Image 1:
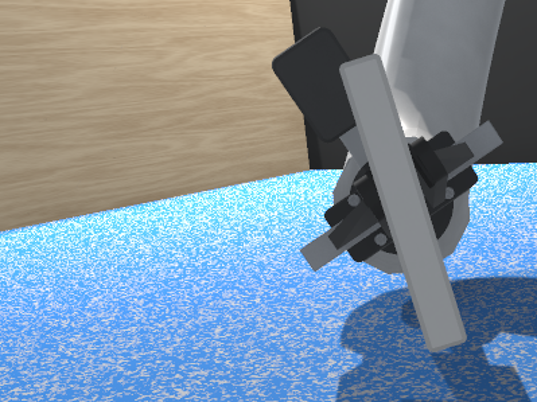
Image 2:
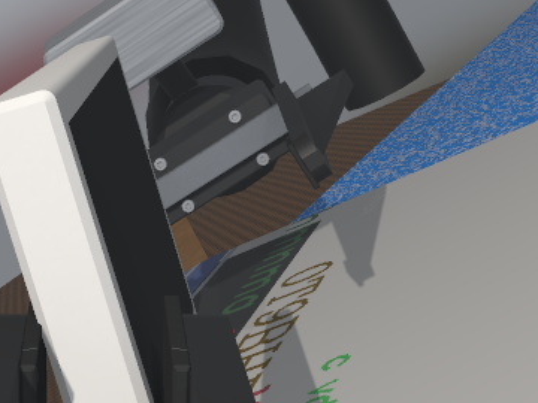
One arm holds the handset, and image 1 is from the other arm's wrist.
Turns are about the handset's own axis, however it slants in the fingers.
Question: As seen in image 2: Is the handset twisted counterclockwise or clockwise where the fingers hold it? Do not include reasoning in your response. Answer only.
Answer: counterclockwise
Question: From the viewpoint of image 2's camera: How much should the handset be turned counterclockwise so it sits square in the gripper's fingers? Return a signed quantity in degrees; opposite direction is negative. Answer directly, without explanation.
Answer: -17
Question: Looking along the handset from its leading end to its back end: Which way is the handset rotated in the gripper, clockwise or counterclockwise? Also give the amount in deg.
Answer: 17° clockwise
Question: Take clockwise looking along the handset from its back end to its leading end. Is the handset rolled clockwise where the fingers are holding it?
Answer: no
